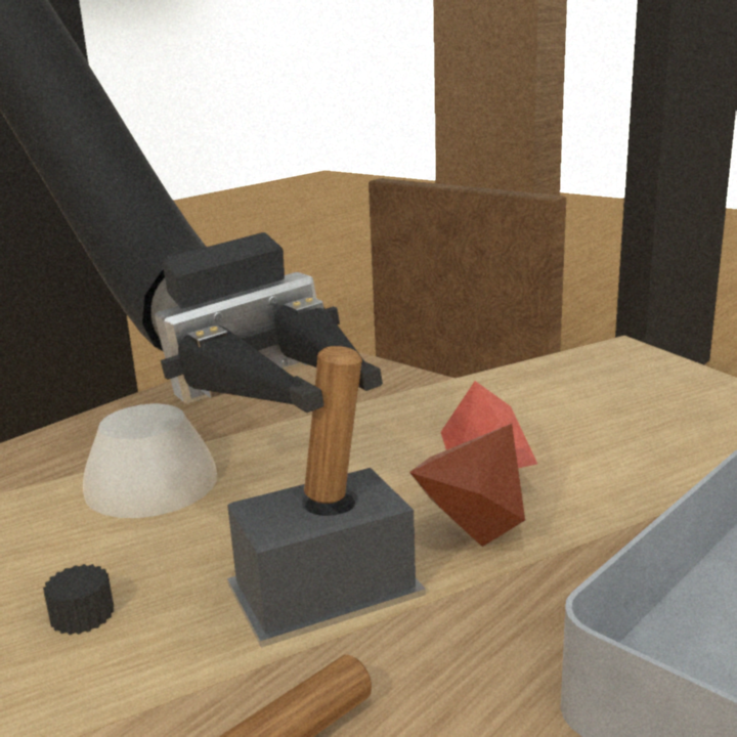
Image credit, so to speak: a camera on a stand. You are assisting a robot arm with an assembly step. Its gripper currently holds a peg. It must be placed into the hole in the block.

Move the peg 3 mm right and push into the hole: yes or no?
No. Tilt the peg's back end 9° left, pivoting on its tip. Then make that move, and push it straight in.
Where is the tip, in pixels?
(324, 494)
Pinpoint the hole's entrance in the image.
(330, 501)
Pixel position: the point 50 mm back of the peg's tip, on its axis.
(334, 404)
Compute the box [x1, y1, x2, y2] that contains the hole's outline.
[305, 488, 355, 514]
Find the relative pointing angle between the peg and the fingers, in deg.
98°
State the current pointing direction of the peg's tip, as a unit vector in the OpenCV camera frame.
[-0.12, 0.92, 0.37]
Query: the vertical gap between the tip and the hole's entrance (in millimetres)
5 mm
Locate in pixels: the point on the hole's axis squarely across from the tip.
(329, 493)
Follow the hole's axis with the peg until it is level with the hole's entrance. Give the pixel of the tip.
(324, 502)
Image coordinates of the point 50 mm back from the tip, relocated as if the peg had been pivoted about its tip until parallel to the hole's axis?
(317, 403)
